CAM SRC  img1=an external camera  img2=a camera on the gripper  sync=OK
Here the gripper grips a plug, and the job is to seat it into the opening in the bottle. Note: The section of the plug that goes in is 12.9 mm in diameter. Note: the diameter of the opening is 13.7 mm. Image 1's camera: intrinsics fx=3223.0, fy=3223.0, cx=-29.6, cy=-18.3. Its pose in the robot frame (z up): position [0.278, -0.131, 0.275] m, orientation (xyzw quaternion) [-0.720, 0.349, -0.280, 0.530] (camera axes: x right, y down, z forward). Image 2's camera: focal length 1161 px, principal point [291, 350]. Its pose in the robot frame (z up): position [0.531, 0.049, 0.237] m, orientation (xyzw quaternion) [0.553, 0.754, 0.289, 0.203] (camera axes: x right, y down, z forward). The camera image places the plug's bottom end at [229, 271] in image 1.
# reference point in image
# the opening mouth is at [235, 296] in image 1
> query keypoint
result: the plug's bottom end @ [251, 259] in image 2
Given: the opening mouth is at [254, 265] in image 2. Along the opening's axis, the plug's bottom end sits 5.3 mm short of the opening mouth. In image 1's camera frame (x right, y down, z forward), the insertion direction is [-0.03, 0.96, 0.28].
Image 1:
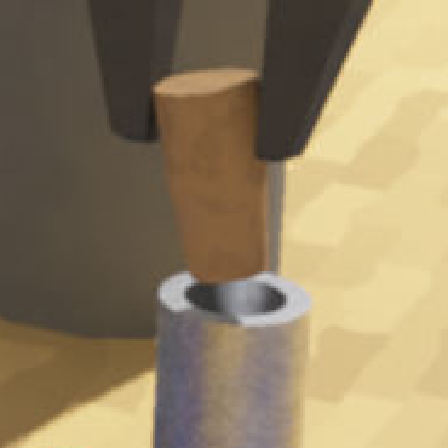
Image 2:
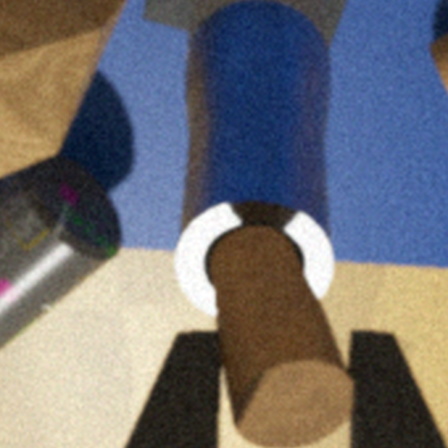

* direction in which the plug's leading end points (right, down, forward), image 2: [-0.20, -0.68, 0.70]
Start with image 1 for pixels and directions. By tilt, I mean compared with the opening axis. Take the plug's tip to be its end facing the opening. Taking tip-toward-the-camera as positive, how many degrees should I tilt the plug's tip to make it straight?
-5.4 degrees
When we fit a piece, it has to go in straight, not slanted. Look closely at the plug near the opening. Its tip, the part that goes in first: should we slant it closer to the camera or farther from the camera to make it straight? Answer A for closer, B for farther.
B
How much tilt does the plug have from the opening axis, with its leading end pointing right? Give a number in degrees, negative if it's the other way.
10.1
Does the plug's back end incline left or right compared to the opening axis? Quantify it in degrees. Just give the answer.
left, 10.1 degrees
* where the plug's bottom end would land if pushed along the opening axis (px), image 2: [252, 233]
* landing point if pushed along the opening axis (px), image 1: [227, 310]
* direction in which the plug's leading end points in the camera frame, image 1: [0.13, 0.98, 0.17]
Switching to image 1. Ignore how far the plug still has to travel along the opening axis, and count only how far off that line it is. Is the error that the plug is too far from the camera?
No
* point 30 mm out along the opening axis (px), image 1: [248, 79]
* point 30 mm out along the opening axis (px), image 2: [251, 431]
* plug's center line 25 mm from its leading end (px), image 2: [293, 405]
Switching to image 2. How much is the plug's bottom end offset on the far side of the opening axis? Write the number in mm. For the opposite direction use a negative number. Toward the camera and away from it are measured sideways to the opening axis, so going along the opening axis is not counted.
-5.0
